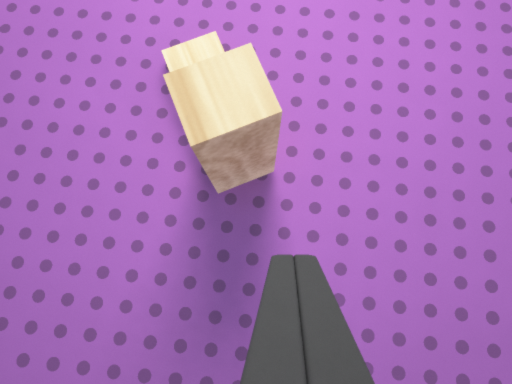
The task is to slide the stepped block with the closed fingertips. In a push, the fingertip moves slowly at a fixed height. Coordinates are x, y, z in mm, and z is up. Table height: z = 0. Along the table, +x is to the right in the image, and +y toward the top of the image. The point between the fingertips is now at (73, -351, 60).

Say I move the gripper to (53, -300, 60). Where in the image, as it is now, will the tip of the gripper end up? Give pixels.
(231, 114)

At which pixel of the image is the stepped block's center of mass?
(224, 121)

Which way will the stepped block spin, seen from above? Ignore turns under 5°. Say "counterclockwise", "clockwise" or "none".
none

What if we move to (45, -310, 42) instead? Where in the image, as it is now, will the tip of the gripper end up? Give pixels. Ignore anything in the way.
(214, 159)

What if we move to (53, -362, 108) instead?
(200, 335)
